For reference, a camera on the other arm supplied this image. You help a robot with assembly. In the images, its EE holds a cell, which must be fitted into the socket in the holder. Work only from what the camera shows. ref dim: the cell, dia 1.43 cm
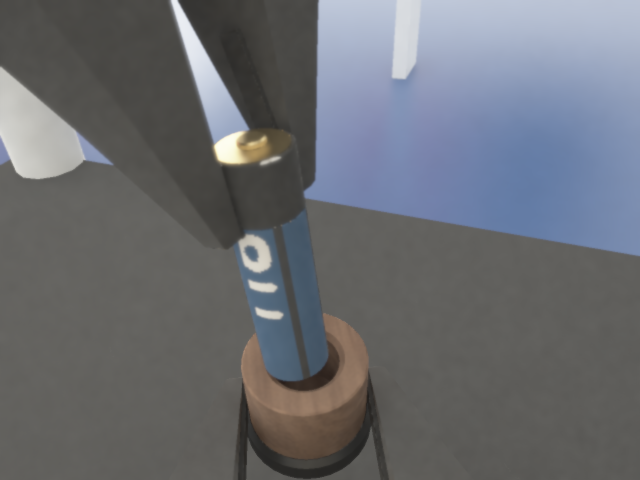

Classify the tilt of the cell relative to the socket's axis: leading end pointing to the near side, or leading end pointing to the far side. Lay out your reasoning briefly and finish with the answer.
Leading end at (296, 355)
50 mm back along its center line: (251, 144)
If it were straight, that would be at (279, 153)
The difference has a component of 12.7 px to the far side
At about 3.11 px/mm, that's 12.7 / 3.11 = 4.1 mm
Its rear end leans asin(4.1 / 50) = 5° that way, so its leading end points to the near side
=> Near side
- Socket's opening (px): (304, 357)
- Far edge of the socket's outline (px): (302, 330)
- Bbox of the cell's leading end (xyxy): [263, 332, 328, 382]
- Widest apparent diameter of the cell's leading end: 66 px
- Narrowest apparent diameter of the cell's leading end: 49 px
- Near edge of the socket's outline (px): (307, 387)
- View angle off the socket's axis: 38 degrees
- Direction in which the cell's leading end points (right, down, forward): [0.12, 0.81, 0.57]
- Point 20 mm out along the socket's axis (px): (300, 293)
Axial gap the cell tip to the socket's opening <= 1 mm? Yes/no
Yes
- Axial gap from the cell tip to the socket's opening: 0.9 mm
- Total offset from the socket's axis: 1.9 mm
